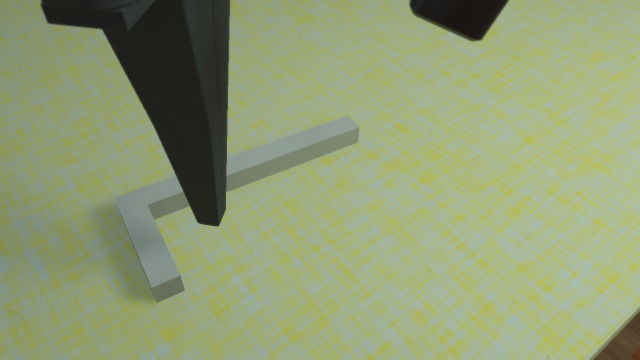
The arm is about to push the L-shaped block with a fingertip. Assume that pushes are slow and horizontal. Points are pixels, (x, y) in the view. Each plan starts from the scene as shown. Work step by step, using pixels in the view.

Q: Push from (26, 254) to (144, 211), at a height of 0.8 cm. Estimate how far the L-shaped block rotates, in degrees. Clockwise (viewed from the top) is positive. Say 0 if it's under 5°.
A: Center of mass: (225, 186)
Looking along the push, its line passes 0.3 cm left of the center of mass.
That leaves almost no lever to turn it.
Answer: 0

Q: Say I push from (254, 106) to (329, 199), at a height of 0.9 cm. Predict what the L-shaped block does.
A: Center of mass: (225, 186)
Looking along the push, its line passes 4.7 cm left of the center of mass.
Pushing on the left turns it clockwise.
Answer: It slides, and turns clockwise by about 35° (seen from above).

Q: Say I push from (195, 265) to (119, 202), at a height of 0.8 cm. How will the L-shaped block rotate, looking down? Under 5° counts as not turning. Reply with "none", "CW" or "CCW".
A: Center of mass: (225, 186)
Looking along the push, its line passes 4.9 cm left of the center of mass.
Pushing on the left turns it clockwise.
Answer: CW
